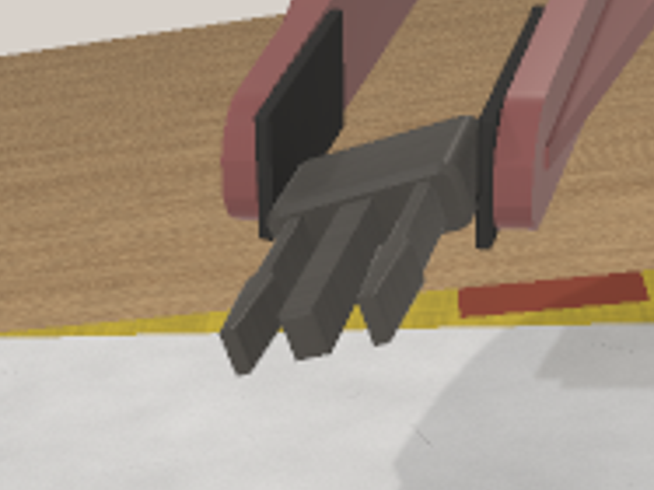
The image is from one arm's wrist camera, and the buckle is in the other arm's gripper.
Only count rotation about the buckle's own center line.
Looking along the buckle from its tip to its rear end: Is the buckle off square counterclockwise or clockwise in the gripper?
Counterclockwise
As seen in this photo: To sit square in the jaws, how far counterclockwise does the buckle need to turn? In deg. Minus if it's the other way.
-18
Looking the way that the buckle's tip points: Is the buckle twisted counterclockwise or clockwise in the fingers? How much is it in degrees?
18° clockwise
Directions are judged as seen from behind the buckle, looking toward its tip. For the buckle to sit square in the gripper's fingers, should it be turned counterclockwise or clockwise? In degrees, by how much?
18° counterclockwise
